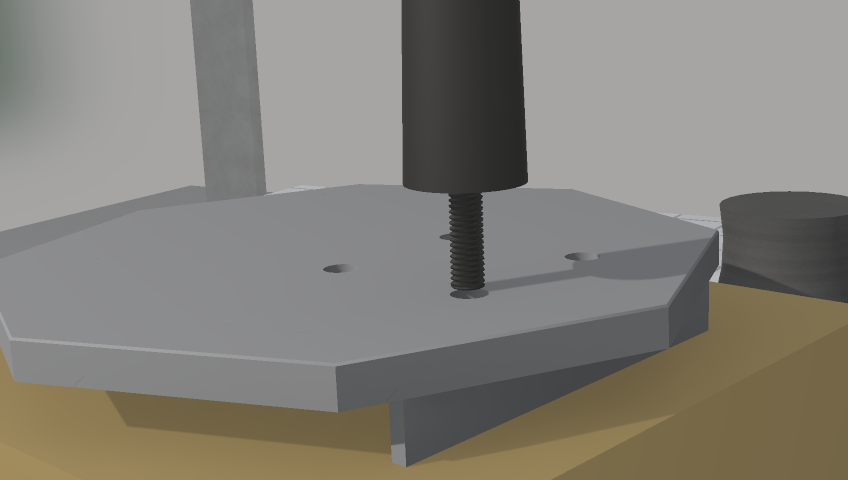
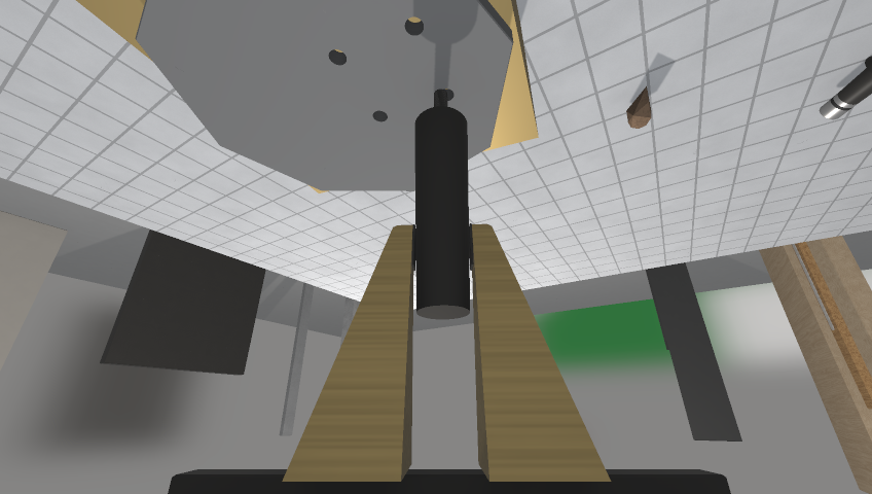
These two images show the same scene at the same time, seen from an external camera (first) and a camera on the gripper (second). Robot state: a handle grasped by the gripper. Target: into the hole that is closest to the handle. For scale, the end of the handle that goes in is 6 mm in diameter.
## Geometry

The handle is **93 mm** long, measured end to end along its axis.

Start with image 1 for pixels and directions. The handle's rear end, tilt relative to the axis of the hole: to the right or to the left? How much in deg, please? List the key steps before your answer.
Tip at (468, 286)
30 mm back along its center line: (463, 110)
If it were straight, that would be at (461, 111)
The difference has a component of 1.9 px to the right
At about 6.04 px/mm, that's 1.9 / 6.04 = 0.3 mm
Its rear end leans asin(0.3 / 30) = 1° that way, so its tip points to the left
=> 1 degree right
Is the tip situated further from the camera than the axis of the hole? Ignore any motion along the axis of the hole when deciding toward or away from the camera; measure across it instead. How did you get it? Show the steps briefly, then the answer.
Image 1: tip at (468, 286), hole at (469, 293)
Image 2: tip at (440, 94), hole at (446, 95)
Let g be the gap along the axis, d the offset away from image 1's camera, and s the offset to the right in image 1
s ≈ -0.2 mm
In image 1 it looks 1.2 mm out along the axis: 0.97 g + 0.26 d = 1.2
In image 2 it looks -2.3 mm across the axis (right is positive): -0.88 d + 0.48 s = -2.3
Solving: g = 0.6 mm, d = 2.5 mm
=> Yes
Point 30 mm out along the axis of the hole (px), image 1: (462, 116)
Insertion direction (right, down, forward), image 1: [0.04, 0.98, 0.22]
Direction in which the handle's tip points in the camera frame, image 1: [0.03, 0.98, 0.21]
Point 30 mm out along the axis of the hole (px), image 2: (447, 151)
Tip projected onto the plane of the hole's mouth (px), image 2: (440, 93)
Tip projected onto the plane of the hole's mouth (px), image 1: (468, 289)
